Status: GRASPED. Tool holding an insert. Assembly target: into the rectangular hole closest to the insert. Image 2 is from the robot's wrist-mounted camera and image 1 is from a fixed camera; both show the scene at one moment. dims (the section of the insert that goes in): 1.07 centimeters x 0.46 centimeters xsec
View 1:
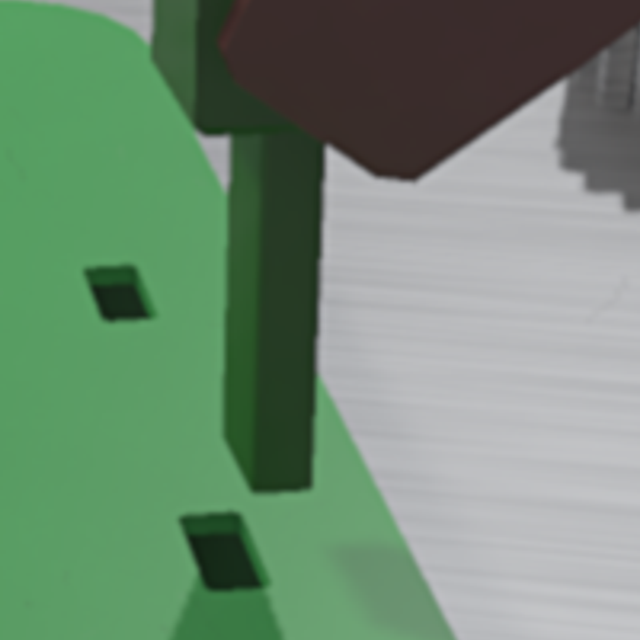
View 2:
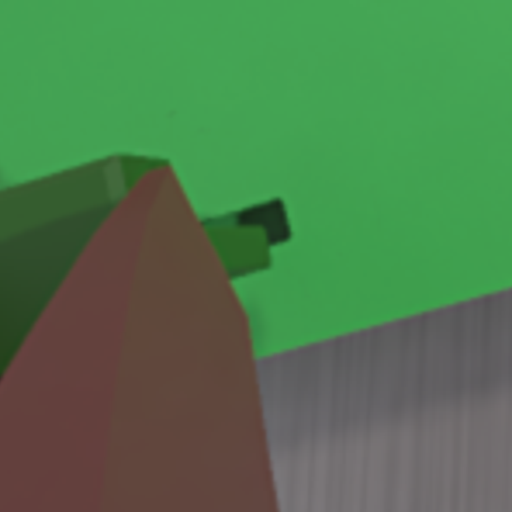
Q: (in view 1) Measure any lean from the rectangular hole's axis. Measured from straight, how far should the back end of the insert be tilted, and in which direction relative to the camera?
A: 3.7°, toward the camera
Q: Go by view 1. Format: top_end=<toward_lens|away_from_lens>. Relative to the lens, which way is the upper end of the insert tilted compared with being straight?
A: top_end=away_from_lens
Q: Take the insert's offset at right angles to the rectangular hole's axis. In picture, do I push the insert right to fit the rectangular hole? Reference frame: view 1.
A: No
